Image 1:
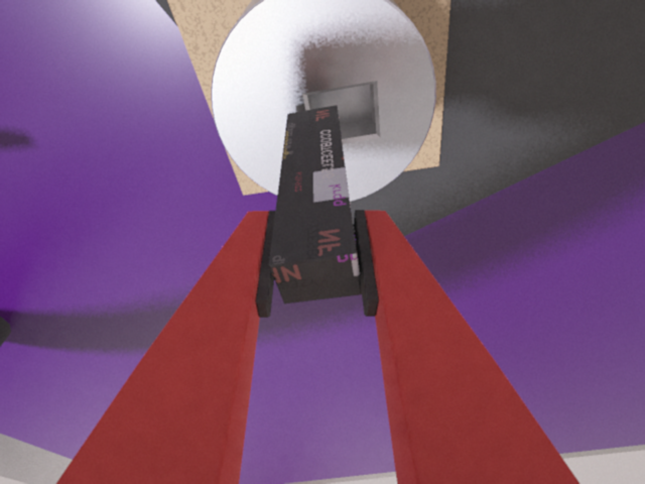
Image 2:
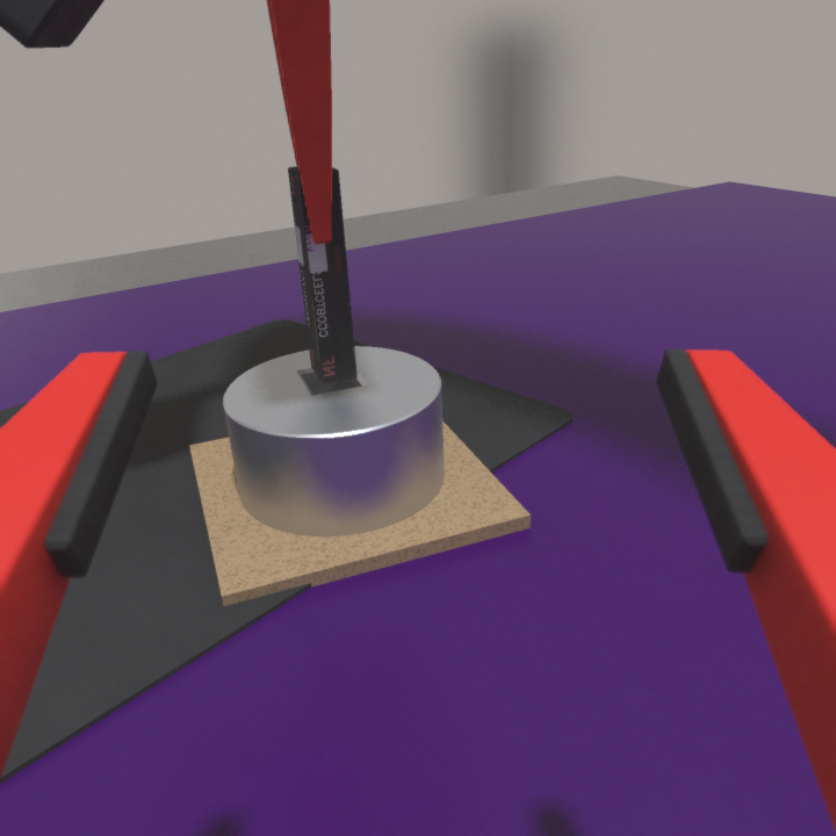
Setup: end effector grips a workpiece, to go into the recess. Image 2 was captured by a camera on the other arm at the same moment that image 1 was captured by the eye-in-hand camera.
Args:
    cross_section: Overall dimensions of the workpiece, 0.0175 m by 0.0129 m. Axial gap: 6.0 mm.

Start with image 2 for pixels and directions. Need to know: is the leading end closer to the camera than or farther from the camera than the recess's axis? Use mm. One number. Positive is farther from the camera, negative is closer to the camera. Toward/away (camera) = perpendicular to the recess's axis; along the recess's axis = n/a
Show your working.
Image 2: leading end at x=333, y=373, recess at x=330, y=377
Image 1: leading end at x=315, y=126, recess at x=343, y=116
Let g be the gap along the axis, d the offset away from image 2's camera, and s the offset to the right in image 2
s ≈ 1.3 mm
In image 2 it looks 1.5 mm out along the axis: 0.92 g + 0.39 d = 1.5
In image 1 it looks -10.3 mm across the axis (right is positive): 0.97 d - 0.22 s = -10.3
Solving: g = 6.0 mm, d = -10.3 mm
Answer: -10.3
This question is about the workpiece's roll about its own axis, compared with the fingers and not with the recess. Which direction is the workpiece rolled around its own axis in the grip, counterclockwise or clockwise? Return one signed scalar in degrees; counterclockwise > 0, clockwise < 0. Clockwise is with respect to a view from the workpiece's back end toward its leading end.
10
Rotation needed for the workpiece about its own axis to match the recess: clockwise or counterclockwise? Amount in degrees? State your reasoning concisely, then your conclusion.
Across its leading end, its midline runs from x=316, y=376 to x=350, y=370
Matched to the recess, that would run from x=316, y=376 to x=350, y=370
So it's rolled about 0°
Answer: 0°
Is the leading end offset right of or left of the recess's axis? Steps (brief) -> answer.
Leading end at x=333, y=373, recess at x=330, y=377
Gap along the axis ≈ 6.0 mm
Pushed straight in, it lands at x=335, y=388
Its miss has a component of 3.5 px right
Scale that way ≈ 2.66 px/mm
Offset = 3.5 / 2.66 = 1.3 mm
Answer: Right
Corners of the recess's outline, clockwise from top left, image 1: x=307, y=96, x=373, y=85, x=376, y=135, x=316, y=145
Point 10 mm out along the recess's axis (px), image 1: x=345, y=129
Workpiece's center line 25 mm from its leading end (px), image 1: x=315, y=162
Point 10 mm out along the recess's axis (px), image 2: x=328, y=353
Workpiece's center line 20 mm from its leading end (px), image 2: x=328, y=321
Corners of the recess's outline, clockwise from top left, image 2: x=300, y=371, x=346, y=362, x=363, y=384, x=314, y=393
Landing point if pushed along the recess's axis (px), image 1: x=315, y=119
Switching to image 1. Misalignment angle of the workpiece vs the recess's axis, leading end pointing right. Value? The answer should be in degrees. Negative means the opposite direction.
0
